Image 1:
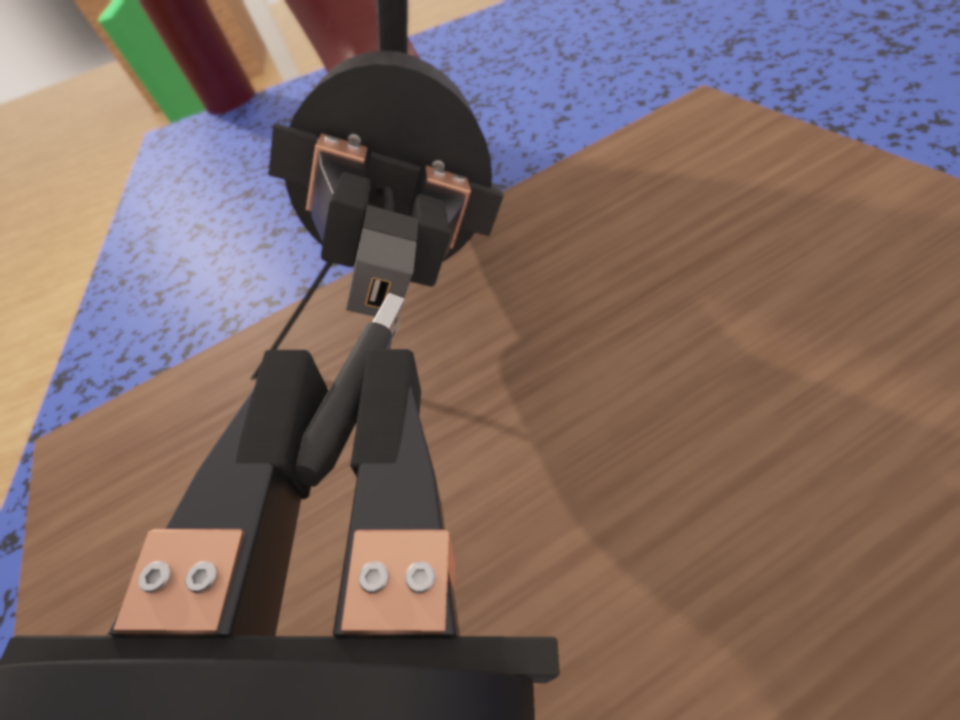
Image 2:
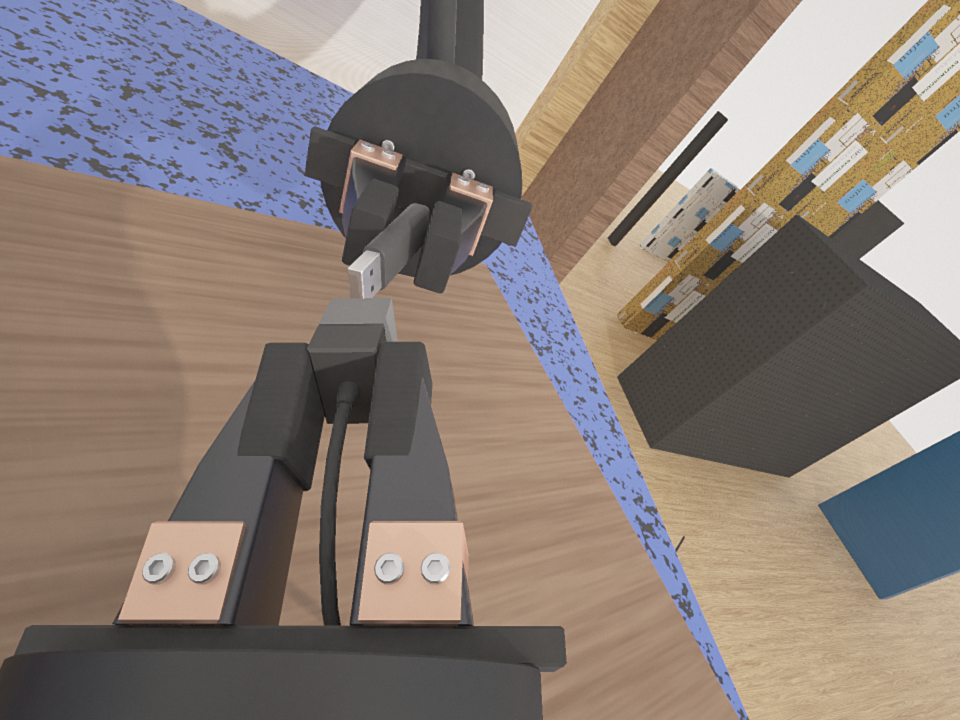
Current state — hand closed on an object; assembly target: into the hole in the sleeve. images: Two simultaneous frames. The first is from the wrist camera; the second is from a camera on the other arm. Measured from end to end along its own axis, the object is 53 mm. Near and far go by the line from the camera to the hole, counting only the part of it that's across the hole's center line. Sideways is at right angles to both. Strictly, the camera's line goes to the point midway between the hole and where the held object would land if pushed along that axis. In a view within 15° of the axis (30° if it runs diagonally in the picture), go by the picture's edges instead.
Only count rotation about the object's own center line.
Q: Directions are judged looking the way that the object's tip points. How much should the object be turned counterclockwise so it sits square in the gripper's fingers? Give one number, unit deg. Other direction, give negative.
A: 15
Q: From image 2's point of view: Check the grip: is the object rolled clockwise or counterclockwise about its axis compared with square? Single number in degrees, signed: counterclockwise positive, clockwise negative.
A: 15
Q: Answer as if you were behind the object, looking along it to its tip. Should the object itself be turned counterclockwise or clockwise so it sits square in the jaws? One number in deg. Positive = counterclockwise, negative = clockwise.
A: 15
